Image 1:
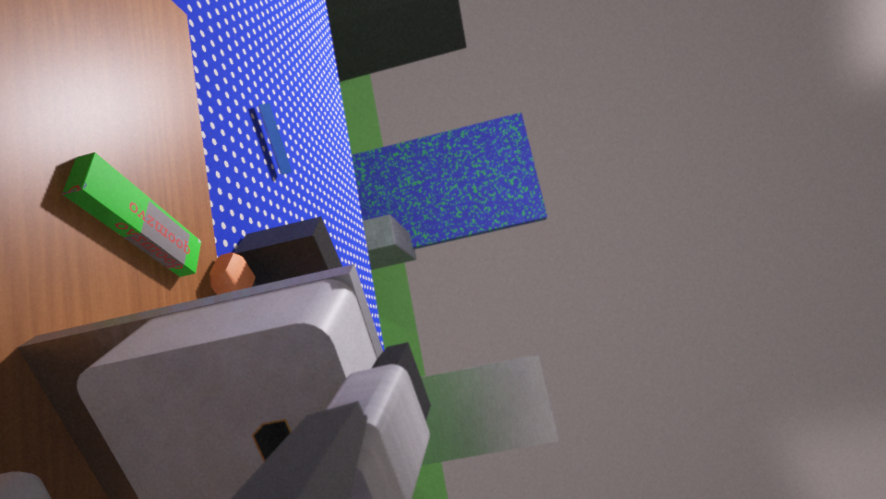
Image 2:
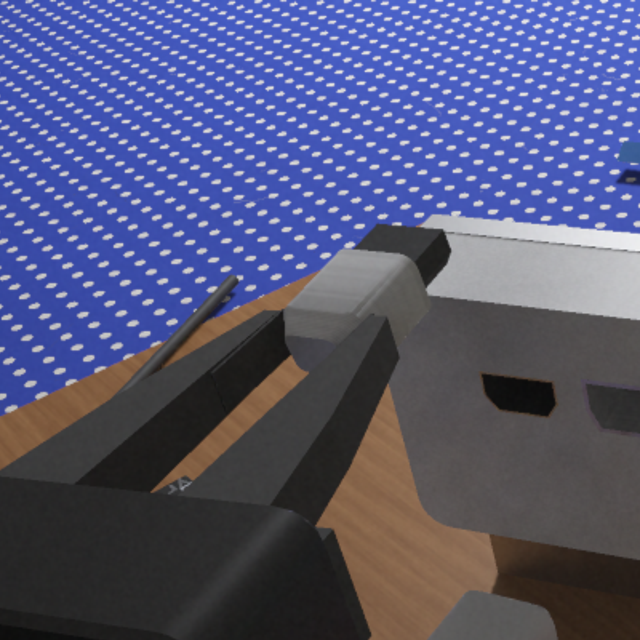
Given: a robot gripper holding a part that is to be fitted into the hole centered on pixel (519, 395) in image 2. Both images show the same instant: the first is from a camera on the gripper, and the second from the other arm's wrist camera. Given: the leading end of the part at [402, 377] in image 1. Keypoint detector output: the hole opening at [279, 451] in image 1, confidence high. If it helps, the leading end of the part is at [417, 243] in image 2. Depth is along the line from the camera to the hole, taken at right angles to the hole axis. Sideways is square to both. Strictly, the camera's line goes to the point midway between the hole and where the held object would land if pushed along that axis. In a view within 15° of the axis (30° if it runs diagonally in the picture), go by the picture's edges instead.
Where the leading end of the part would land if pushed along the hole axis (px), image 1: [403, 371]
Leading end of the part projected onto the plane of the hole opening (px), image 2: [422, 238]
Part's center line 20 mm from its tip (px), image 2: [368, 298]
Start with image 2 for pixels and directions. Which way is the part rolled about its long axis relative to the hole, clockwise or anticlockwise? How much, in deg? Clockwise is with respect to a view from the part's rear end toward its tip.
4° anticlockwise
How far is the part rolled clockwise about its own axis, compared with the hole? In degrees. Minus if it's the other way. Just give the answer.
-4
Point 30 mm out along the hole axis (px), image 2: [461, 473]
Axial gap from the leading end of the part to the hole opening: 2 mm
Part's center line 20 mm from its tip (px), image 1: [379, 428]
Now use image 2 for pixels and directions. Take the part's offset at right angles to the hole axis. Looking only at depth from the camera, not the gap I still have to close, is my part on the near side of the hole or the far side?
It's on the near side.
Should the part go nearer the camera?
No
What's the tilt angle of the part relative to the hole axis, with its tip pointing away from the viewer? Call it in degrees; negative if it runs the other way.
-8
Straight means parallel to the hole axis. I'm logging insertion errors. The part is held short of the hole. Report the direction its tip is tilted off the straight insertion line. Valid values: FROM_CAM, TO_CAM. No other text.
TO_CAM
